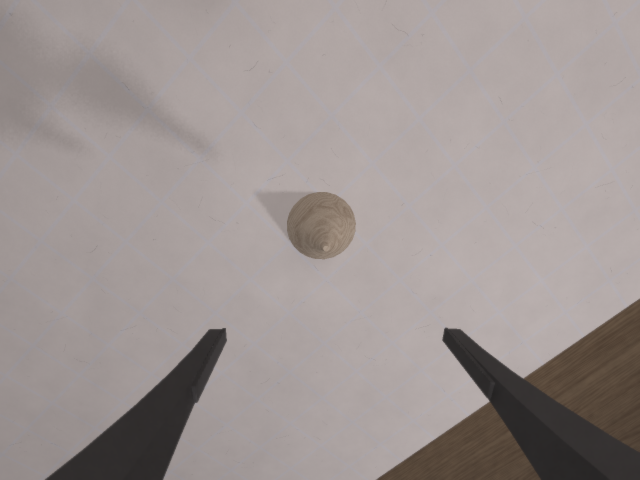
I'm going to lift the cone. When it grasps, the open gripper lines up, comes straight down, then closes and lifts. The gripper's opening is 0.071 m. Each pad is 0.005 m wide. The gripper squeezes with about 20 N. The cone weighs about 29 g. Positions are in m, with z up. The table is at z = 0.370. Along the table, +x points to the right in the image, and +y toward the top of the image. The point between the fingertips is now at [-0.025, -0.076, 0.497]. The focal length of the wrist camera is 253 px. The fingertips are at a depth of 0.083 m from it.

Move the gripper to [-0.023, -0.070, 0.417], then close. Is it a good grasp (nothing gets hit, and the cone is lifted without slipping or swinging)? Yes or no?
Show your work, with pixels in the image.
Open fingertips: [270, 242] and [383, 244]
Their height above the table: 0.047 m
Way in: clear.
The fingers overlap it by 0.010 m from their tips.
Width at the pads: 0.011 m
Once gripped, the pads press on it about 25° from head-on.
Weight: about 29 g
Center of mass: [322, 231], 0.000 m horizontally from the middle of where it's gripped
The pads can hold that.
Answer: Yes

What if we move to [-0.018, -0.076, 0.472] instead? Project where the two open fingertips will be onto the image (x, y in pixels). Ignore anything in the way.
[264, 295] and [430, 296]

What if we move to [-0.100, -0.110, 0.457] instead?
[107, 345] and [251, 345]

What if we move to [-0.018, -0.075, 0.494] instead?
[250, 324] and [459, 324]

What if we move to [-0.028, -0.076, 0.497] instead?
[218, 334] and [435, 333]
